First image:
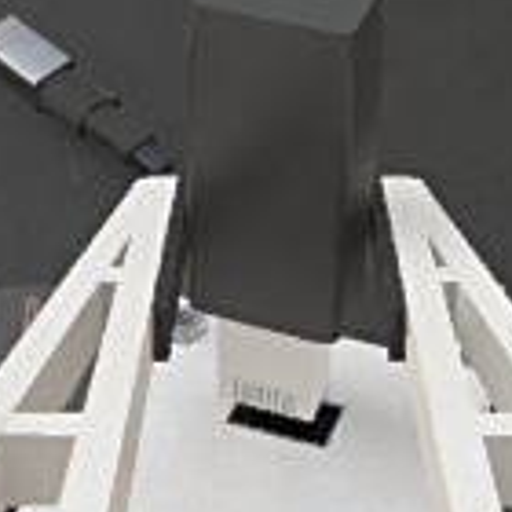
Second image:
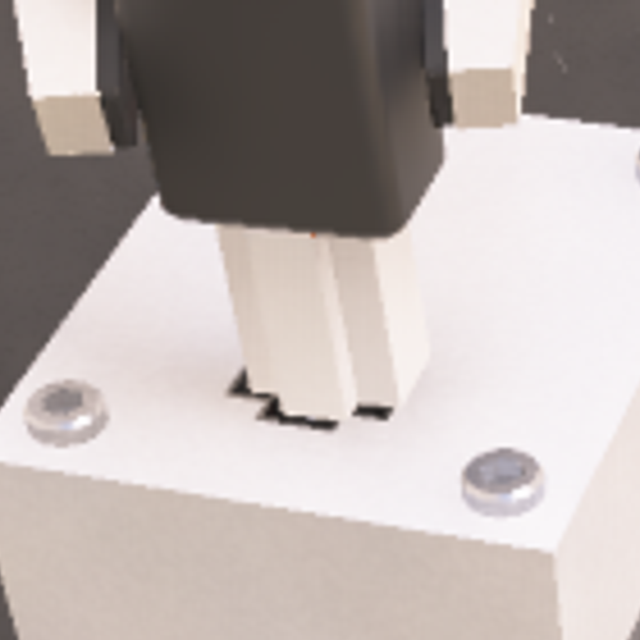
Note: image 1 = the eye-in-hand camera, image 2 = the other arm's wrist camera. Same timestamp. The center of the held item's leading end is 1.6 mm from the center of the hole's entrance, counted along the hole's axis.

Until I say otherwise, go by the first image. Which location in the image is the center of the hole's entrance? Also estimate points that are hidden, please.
[286, 414]
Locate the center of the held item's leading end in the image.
[273, 391]
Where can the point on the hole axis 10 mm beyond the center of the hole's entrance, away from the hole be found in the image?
[286, 353]
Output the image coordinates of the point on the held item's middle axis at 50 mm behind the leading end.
[285, 32]
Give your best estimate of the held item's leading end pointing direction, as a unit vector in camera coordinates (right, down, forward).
[-0.03, 0.79, 0.61]
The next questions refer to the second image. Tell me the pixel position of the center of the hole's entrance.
[324, 377]
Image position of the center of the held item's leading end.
[341, 376]
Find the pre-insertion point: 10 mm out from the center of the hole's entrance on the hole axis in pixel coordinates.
[304, 258]
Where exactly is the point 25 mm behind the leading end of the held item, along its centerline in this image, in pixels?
[280, 52]
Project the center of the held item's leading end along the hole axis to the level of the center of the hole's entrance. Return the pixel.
[344, 394]
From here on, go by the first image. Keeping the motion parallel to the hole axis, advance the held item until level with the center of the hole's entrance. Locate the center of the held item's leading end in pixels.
[273, 401]
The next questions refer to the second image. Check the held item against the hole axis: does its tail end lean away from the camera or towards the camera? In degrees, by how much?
away, 1°
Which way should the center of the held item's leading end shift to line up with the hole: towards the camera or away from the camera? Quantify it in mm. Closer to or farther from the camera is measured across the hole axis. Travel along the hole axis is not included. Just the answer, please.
away, 2 mm
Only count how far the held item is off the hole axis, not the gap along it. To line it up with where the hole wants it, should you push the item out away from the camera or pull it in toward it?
Push out
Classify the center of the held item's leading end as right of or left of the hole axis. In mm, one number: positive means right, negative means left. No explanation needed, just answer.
1
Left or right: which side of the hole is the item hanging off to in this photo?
right
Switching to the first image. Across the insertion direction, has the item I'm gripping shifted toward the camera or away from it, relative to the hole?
It has shifted away from the camera.
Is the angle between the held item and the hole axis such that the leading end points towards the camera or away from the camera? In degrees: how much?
away, 1°
